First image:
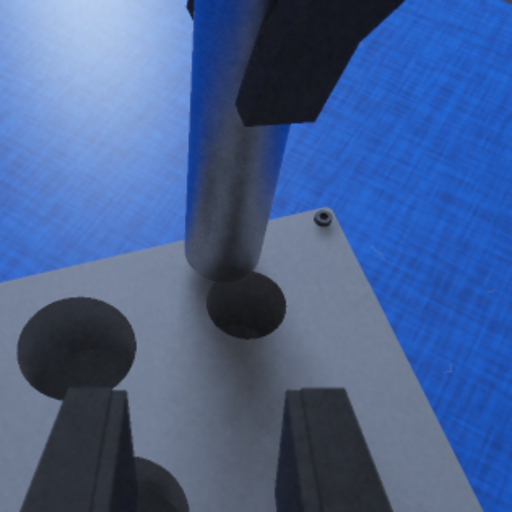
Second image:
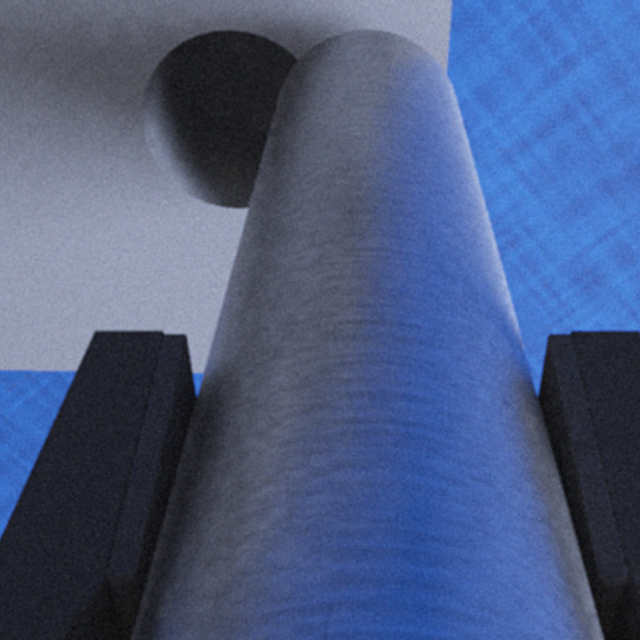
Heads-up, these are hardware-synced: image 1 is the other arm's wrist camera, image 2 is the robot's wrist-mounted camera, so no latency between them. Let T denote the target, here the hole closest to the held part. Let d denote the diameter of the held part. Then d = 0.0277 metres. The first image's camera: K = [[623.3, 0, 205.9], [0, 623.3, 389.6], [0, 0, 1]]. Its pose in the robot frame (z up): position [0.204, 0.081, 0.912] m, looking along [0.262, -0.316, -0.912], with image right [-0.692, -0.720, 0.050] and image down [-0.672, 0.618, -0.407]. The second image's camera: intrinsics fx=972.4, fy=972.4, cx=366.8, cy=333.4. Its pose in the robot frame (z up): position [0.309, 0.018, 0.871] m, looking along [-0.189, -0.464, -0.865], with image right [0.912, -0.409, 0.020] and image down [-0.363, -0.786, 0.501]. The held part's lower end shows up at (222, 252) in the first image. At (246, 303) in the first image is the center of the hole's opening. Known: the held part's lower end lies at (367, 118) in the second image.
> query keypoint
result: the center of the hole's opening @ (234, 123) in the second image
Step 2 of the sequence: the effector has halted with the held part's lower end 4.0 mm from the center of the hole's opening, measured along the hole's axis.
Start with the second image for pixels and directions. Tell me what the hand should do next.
Shift the held part 20.3 mm to the left and 5.2 mm away from the viewer. Then push it straight in.

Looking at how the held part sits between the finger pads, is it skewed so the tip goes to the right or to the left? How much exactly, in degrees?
0 deg

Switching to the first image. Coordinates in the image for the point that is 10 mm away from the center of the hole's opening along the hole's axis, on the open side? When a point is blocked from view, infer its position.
(249, 288)

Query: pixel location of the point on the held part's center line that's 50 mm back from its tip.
(235, 151)

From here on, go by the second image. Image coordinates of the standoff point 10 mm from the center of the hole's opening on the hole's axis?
(227, 144)

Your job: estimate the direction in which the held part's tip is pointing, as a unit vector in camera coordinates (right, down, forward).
[0.00, -0.50, 0.87]

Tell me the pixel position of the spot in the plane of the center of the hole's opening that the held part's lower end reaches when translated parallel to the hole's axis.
(366, 110)

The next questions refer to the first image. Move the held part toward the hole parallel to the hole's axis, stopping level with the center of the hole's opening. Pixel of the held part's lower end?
(221, 259)

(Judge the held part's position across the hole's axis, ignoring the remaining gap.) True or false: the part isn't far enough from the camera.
False

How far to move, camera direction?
17.5 mm toward the camera.
